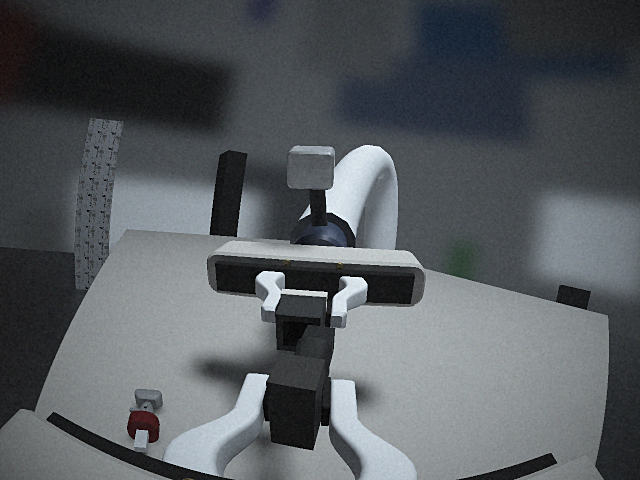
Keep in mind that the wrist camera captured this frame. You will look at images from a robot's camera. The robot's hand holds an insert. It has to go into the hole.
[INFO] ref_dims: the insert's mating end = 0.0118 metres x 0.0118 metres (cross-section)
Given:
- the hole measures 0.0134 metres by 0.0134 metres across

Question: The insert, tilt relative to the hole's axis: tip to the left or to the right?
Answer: Right
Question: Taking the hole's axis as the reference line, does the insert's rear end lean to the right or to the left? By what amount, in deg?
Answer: Left, 6.2°
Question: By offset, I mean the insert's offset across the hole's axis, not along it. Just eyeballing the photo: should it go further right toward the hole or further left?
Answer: It should go further left.
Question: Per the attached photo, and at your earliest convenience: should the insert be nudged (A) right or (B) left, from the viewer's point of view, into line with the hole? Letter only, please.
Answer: B
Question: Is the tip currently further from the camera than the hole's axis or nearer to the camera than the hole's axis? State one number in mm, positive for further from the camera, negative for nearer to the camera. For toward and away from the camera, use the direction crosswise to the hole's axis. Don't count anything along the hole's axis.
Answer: -3.0
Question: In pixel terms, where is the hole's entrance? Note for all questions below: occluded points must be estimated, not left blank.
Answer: (297, 334)
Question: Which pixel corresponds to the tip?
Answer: (321, 337)
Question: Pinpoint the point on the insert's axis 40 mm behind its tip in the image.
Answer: (298, 399)
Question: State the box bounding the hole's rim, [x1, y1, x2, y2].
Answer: [282, 320, 313, 348]
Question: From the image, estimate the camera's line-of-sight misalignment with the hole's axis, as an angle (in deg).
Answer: 33.7°
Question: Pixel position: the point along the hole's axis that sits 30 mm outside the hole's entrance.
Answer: (285, 378)
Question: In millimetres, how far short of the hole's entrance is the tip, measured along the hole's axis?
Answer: 2.9 mm
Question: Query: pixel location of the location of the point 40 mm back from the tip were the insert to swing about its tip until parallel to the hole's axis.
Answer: (311, 403)
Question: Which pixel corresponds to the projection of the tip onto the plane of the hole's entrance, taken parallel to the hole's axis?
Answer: (321, 333)
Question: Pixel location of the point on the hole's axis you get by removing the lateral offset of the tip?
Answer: (296, 338)
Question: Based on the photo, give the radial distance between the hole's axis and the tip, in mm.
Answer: 10.6 mm
